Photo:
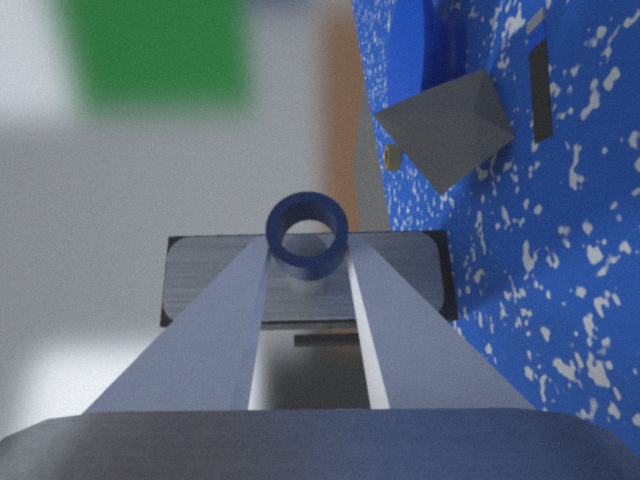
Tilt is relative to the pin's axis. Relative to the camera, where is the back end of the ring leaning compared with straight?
Away from the camera
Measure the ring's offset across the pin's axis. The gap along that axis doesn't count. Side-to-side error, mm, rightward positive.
1.7 mm
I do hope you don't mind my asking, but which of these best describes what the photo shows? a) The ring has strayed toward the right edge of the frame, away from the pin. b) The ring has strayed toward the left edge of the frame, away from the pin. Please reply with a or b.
a
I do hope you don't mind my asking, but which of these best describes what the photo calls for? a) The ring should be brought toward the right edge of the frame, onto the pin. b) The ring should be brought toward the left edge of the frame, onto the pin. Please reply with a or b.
b
